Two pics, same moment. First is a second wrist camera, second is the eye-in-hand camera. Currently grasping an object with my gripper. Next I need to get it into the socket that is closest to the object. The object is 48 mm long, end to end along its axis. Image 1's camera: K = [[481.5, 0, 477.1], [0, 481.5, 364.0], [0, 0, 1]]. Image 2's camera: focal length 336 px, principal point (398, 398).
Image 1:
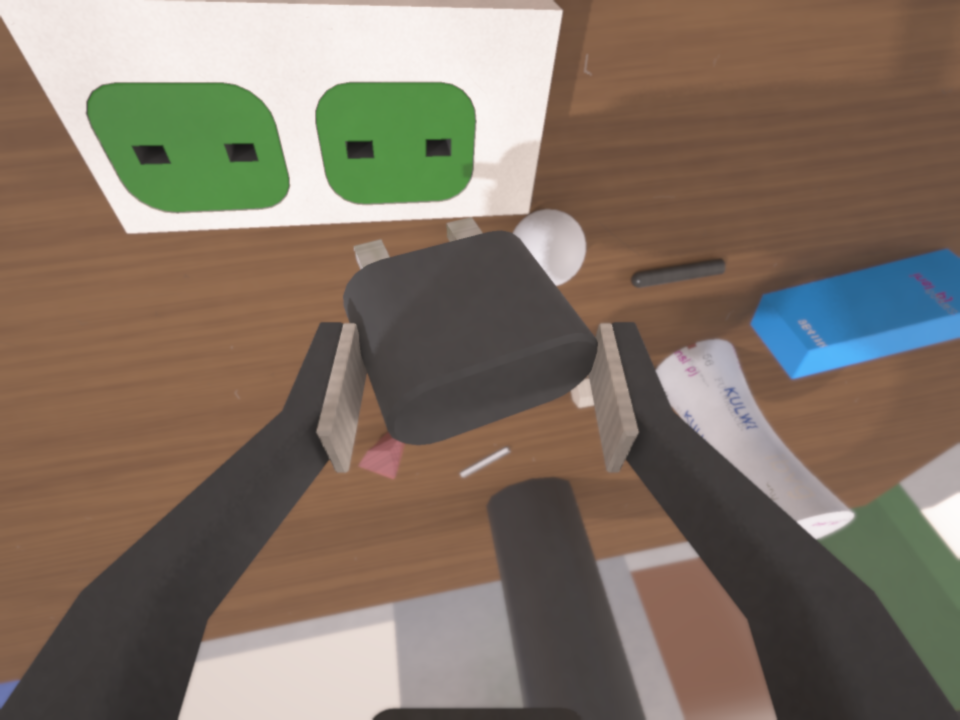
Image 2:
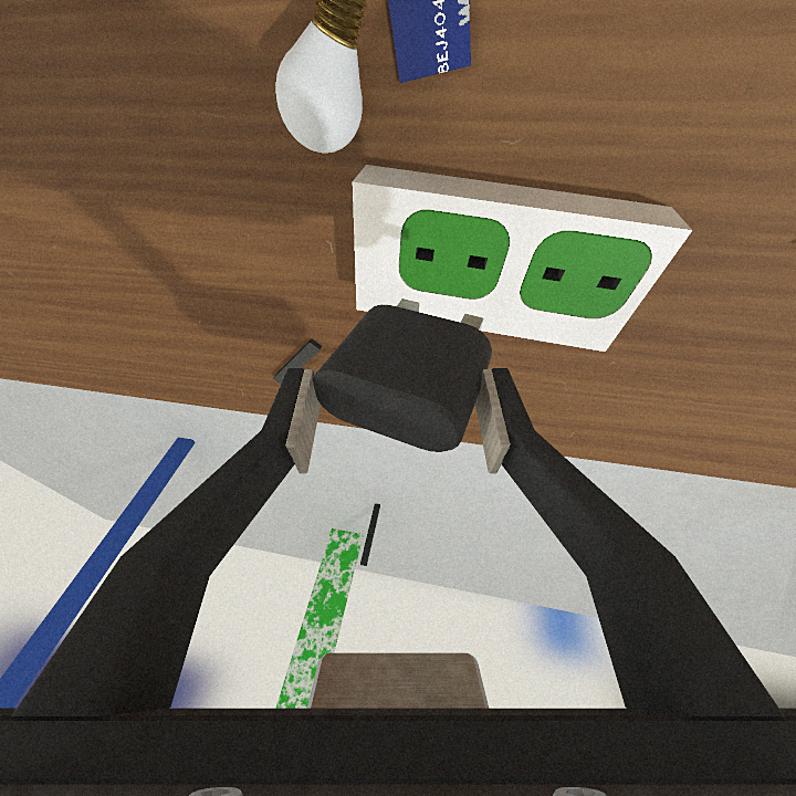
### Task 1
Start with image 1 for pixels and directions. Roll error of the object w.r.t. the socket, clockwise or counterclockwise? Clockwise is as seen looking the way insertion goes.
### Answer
counterclockwise
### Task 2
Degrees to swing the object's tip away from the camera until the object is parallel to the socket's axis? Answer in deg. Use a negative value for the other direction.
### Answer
2
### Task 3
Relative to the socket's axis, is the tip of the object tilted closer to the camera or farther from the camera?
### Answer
closer
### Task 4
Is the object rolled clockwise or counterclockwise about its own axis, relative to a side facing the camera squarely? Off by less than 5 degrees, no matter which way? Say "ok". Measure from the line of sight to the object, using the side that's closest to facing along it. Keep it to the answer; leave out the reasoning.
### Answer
clockwise
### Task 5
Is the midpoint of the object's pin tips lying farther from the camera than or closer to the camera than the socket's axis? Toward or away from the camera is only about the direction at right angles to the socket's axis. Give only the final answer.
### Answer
farther
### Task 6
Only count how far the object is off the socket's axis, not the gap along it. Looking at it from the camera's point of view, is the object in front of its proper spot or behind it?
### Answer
behind
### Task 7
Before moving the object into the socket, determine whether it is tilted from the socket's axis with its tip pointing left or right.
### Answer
left
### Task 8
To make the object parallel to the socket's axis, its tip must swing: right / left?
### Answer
right
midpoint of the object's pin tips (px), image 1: (414, 237)
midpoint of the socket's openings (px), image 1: (399, 148)
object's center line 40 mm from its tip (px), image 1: (482, 361)
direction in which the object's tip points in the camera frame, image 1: [-0.39, -0.73, 0.57]
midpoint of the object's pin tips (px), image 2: (441, 312)
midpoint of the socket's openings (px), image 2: (450, 258)
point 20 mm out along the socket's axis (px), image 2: (446, 283)
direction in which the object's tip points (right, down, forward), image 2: [0.39, -0.69, 0.61]
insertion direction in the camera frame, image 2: [0.18, -0.74, 0.64]
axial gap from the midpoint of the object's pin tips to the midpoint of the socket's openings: 40.0 mm
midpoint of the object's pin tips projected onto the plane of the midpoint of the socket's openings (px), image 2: (451, 255)
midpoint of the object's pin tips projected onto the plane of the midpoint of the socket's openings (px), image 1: (400, 152)
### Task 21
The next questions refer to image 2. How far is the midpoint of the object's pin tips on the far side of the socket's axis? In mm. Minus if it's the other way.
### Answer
-1.1
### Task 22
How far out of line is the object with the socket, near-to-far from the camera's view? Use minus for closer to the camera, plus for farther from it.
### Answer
-1.1 mm
